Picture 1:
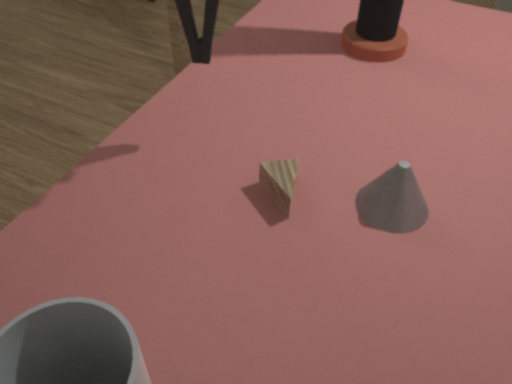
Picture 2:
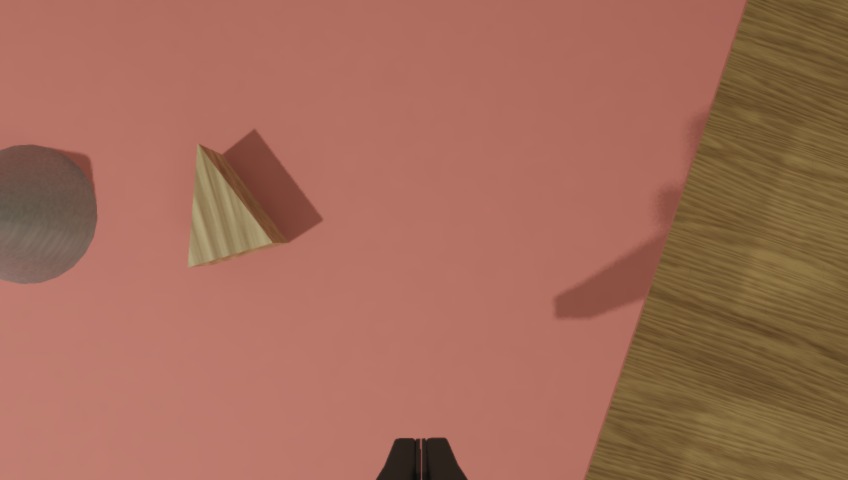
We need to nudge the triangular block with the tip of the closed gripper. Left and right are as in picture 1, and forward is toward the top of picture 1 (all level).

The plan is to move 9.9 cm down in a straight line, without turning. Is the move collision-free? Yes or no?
No
